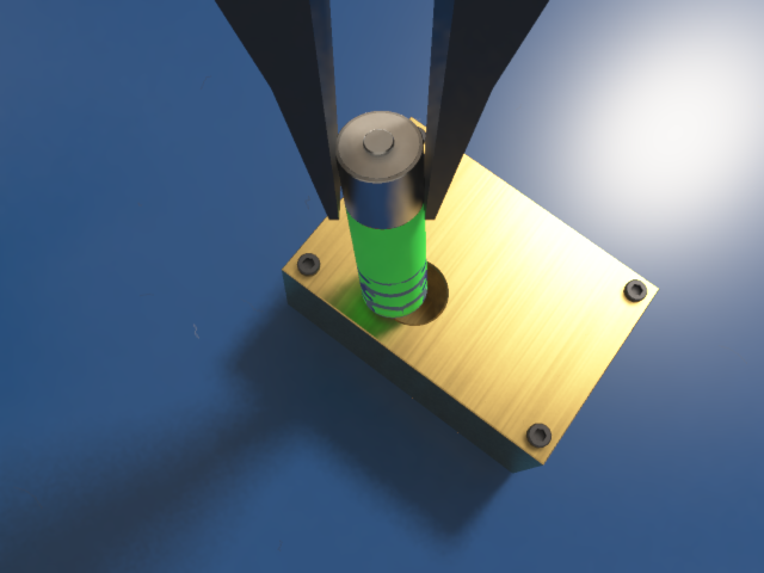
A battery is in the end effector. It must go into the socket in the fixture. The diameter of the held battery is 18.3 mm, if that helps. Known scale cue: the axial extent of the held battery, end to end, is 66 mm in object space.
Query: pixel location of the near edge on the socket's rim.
(403, 322)
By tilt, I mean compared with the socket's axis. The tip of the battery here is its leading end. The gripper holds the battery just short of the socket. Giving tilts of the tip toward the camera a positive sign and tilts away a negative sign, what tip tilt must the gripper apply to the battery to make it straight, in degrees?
-7°
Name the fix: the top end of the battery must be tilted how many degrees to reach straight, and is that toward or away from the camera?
7 degrees toward the camera
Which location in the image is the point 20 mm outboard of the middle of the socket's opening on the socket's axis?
(422, 268)
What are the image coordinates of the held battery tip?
(394, 288)
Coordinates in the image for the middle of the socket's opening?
(413, 291)
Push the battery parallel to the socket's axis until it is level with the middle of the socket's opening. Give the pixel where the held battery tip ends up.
(393, 290)
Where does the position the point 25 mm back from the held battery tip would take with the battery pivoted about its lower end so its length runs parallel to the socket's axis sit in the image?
(402, 259)
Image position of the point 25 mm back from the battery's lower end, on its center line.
(389, 243)
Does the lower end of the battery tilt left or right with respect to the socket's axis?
Right
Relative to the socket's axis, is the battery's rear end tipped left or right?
Left
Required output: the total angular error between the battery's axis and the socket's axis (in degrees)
12
